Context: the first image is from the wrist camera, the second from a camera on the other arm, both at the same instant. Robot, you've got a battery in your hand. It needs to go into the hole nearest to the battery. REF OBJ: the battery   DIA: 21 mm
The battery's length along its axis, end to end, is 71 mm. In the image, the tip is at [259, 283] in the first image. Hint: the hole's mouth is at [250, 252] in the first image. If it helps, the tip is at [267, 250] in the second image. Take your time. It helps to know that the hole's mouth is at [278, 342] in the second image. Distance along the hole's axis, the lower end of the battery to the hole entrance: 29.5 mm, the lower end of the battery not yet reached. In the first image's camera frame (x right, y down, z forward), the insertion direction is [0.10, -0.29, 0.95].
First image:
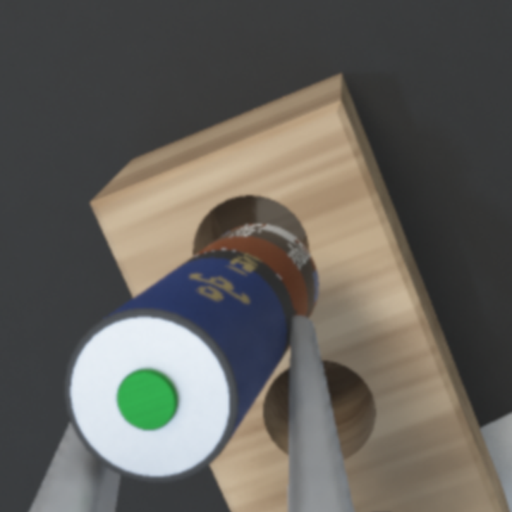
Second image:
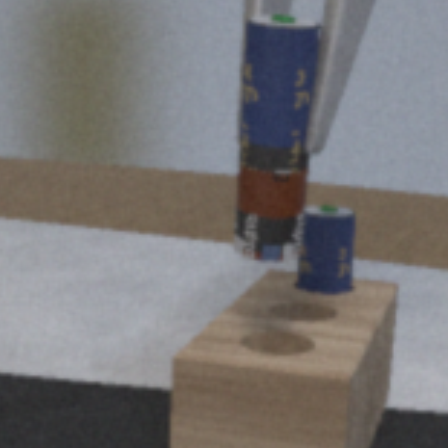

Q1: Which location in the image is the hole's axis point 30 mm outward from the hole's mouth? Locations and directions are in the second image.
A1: [282, 249]

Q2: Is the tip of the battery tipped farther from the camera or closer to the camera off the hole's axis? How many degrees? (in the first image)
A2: 3.6° farther

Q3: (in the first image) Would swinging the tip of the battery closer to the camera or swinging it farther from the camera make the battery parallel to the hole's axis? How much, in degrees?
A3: 3.6° closer

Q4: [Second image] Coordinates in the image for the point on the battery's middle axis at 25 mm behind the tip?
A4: [273, 171]

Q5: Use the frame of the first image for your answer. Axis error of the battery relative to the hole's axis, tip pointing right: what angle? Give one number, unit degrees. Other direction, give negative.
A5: 7.7

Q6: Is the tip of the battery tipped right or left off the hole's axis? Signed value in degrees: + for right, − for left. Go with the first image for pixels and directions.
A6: 7.7

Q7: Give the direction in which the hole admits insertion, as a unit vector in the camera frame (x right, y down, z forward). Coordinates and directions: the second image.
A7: [-0.02, 0.96, 0.29]

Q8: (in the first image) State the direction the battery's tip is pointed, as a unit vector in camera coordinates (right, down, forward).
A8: [0.21, -0.20, 0.96]

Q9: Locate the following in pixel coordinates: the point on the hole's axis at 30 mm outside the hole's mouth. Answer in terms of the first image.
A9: [237, 297]

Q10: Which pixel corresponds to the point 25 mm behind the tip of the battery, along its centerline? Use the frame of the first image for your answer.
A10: [230, 314]

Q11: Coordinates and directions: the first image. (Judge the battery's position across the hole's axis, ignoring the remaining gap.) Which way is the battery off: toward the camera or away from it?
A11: Toward the camera, 3 mm.

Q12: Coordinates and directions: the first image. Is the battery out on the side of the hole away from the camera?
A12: No

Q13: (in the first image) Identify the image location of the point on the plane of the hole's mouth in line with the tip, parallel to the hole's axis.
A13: [270, 240]

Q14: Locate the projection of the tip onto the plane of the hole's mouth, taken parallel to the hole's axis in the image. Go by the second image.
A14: [263, 341]
